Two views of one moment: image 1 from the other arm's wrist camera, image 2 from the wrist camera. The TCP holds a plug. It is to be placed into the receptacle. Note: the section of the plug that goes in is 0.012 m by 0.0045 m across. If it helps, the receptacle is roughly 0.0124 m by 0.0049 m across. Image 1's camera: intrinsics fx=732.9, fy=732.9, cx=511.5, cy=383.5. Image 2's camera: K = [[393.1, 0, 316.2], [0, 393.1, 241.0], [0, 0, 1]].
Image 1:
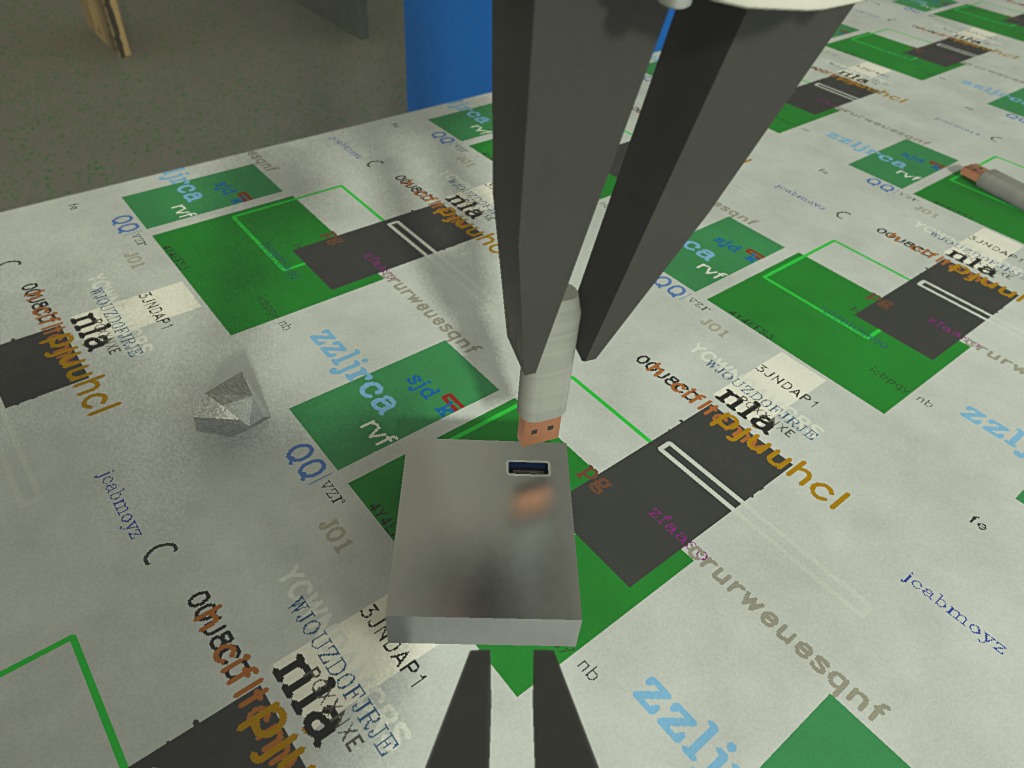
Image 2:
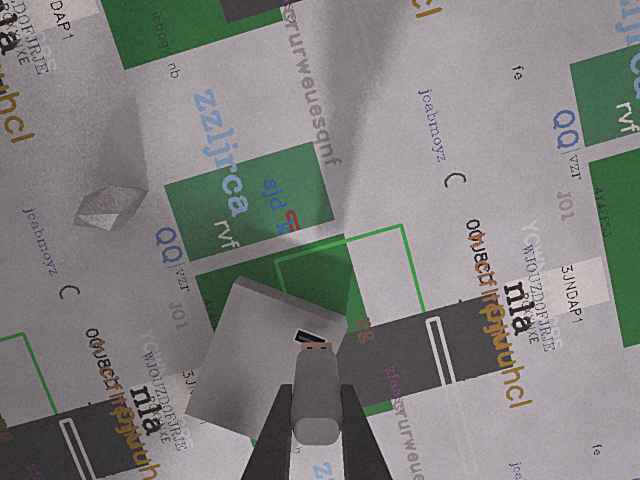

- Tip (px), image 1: (537, 437)
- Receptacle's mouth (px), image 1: (528, 468)
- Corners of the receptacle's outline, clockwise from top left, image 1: (508, 461), (547, 462), (548, 474), (508, 473)
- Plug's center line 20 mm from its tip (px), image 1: (543, 389)
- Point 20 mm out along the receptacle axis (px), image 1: (533, 423)
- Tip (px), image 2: (316, 347)
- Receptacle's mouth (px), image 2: (310, 340)
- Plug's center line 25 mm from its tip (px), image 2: (316, 377)
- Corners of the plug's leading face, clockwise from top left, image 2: (301, 342), (331, 342), (331, 352), (301, 352)
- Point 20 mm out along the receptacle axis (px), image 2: (309, 360)
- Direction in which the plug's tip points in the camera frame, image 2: [0.00, -0.14, 0.99]
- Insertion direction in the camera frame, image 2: [0.00, -0.14, 0.99]
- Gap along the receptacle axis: 11.4 mm
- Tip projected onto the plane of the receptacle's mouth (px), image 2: (316, 336)
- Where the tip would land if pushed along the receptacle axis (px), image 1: (534, 462)
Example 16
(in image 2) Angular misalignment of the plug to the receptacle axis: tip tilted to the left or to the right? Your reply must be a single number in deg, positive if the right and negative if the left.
0
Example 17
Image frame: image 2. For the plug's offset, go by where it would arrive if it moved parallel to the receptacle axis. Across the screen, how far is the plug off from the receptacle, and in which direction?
2.8 mm to the right
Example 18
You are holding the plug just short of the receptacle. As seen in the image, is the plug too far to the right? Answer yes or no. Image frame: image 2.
Yes
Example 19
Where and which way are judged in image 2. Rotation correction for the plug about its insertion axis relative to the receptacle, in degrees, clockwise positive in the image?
+22
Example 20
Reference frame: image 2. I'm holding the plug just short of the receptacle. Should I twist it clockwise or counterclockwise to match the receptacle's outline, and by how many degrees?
Clockwise, 22 degrees.
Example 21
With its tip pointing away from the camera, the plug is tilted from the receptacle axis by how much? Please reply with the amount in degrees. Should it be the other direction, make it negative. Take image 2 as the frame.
0
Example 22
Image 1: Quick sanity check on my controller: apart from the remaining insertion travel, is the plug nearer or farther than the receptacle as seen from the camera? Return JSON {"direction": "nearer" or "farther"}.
{"direction": "farther"}
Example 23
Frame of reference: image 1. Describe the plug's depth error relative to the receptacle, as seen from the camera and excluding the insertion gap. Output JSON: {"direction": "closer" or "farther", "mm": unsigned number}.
{"direction": "farther", "mm": 2.7}
